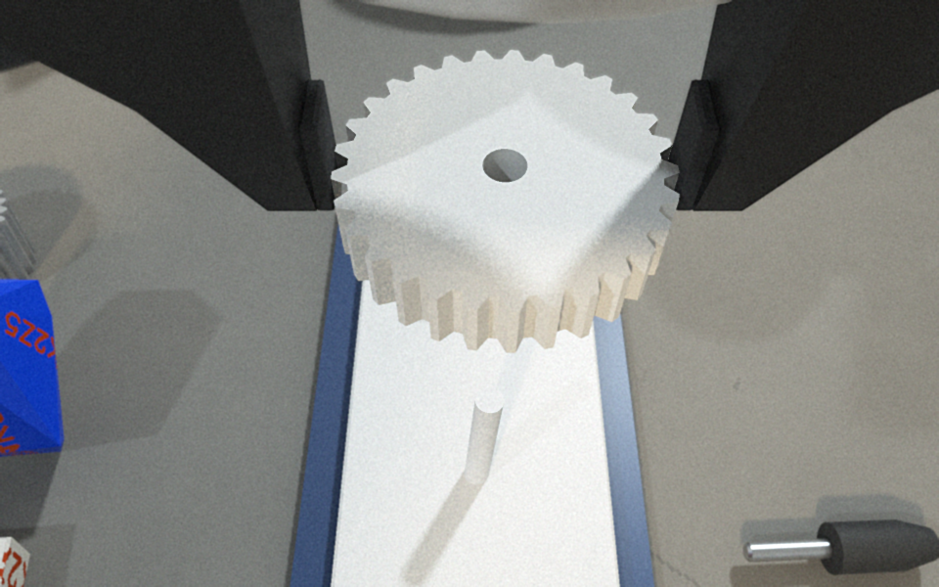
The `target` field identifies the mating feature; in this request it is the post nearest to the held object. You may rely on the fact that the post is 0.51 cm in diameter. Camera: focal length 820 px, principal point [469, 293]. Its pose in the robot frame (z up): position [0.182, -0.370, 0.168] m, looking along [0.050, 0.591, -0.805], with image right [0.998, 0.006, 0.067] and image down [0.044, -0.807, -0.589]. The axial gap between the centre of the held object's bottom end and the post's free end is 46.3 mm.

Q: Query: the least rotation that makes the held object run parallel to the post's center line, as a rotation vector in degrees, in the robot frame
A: [-2, 4, 0]

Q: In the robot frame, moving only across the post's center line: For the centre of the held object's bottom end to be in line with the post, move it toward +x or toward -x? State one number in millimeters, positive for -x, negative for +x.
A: -2
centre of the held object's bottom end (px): [502, 212]
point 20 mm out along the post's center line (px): [500, 337]
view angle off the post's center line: 29.3°
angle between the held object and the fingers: 0.0°

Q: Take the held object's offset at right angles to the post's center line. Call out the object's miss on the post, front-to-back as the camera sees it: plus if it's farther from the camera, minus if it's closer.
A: +2 mm

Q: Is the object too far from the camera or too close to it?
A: Too far from the camera, by 2 mm.

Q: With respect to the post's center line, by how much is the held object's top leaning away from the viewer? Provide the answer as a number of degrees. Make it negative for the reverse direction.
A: -3.0

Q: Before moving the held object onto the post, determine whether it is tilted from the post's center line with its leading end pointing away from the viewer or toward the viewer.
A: away
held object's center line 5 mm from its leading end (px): [503, 187]

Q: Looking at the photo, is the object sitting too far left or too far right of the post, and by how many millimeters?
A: Too far left, 3 mm

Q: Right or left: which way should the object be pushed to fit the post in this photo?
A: It should be pushed to the right.
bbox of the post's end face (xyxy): [475, 387, 504, 412]

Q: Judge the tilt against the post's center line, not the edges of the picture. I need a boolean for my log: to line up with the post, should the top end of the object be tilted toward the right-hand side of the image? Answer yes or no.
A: yes

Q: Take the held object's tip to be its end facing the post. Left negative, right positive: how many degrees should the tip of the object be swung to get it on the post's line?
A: -3.4°
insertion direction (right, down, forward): [-0.07, 0.59, 0.81]

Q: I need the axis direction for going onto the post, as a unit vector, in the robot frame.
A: [0.00, 0.00, -1.00]
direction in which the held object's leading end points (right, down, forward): [0.00, 0.56, 0.83]
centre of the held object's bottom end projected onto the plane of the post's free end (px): [476, 388]
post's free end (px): [489, 399]
